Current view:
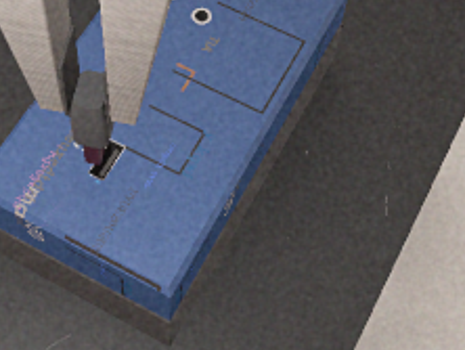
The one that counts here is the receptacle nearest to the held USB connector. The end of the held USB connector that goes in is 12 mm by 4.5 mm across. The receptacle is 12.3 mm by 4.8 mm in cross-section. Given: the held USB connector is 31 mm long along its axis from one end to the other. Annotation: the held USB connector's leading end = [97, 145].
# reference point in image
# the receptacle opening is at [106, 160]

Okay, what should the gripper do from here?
Twist the held USB connector 18° clockwise, as seen from its upper end. Move the held USB connector 2.2 mm right. Then guide it straight in.
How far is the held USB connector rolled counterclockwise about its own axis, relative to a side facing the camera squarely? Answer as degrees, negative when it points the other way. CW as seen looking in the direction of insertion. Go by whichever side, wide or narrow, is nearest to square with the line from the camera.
-19
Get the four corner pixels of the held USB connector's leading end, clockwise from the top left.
[94, 126], [109, 128], [100, 165], [84, 162]
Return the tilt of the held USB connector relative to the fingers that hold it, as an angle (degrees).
0°
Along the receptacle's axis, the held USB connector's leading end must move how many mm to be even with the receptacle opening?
9.4 mm
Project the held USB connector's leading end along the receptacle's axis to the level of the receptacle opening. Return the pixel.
[99, 160]
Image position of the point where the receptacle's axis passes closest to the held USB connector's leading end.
[105, 144]
